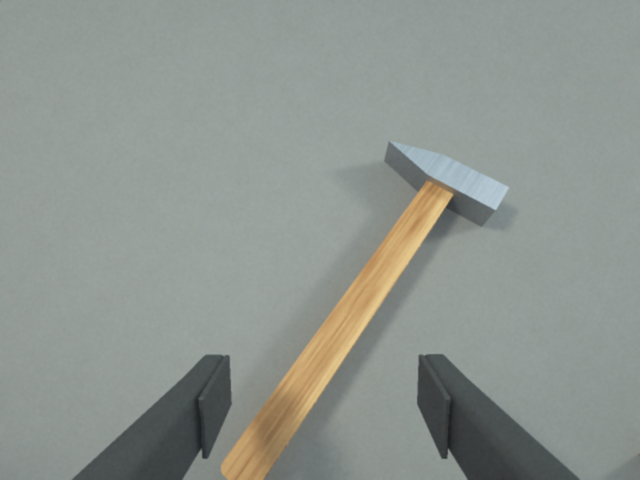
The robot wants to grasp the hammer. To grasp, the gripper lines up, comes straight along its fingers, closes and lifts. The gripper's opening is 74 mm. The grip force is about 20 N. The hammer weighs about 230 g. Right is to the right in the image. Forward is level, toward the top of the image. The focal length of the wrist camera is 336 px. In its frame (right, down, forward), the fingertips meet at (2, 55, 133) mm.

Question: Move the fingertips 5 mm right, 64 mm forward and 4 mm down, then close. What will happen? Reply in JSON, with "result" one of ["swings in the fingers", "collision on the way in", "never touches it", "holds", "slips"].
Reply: {"result": "never touches it"}

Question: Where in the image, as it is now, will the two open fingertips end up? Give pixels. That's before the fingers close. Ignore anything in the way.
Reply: (259, 240) and (409, 239)

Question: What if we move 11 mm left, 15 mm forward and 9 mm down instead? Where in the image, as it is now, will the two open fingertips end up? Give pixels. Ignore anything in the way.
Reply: (215, 344) and (382, 344)

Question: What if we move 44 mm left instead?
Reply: (122, 379) and (307, 379)

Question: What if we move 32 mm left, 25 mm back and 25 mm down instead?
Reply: (164, 447) and (336, 447)
